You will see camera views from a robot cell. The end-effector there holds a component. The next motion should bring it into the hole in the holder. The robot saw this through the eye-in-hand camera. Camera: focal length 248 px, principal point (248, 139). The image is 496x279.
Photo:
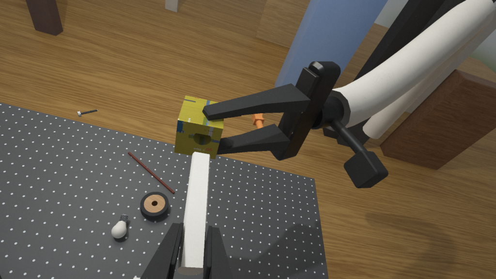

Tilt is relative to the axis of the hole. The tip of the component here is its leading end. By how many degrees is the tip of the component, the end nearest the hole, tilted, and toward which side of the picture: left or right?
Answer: 3° to the left
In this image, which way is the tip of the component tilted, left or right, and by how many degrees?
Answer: Left, 3 degrees
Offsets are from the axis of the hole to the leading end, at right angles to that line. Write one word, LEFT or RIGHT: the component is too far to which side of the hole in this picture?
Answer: RIGHT
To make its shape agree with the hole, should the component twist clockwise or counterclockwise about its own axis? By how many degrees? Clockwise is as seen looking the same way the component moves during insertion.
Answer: counterclockwise, 3°
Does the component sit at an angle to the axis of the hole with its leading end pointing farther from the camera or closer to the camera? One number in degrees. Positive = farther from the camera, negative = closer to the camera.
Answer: -1
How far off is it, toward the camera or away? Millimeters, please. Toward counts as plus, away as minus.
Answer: +5.0 mm
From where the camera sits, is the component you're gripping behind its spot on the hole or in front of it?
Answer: In front
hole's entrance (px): (202, 138)
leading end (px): (201, 156)
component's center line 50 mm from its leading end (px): (196, 207)
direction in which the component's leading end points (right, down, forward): [-0.07, -0.67, 0.74]
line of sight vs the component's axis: 46°
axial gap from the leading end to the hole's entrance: 29.3 mm
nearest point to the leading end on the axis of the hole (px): (198, 160)
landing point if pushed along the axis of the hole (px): (204, 134)
